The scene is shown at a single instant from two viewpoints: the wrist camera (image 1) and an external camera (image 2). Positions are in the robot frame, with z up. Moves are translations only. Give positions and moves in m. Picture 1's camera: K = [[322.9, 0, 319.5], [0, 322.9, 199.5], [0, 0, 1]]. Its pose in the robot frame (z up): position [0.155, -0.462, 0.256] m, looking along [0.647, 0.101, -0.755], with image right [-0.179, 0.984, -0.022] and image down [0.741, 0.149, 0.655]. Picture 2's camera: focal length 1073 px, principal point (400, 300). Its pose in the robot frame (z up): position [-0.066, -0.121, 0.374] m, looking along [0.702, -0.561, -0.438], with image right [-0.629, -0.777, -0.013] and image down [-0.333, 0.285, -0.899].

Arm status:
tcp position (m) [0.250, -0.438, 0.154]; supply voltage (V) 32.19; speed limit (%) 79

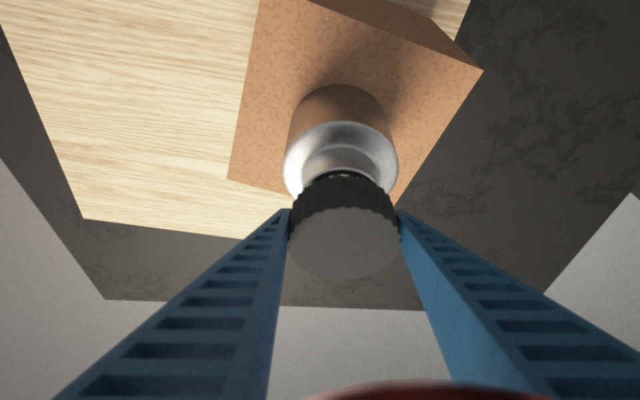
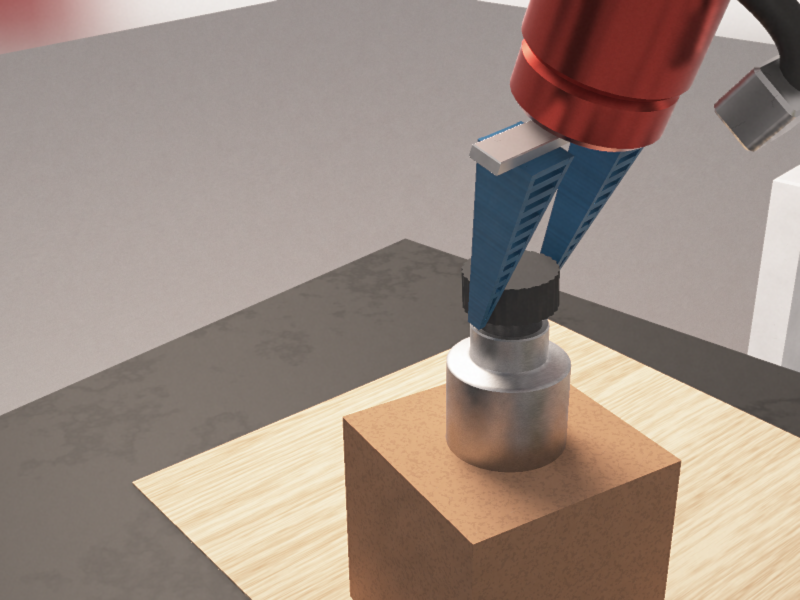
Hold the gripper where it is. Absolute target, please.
[0.250, -0.438, 0.154]
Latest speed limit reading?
79%
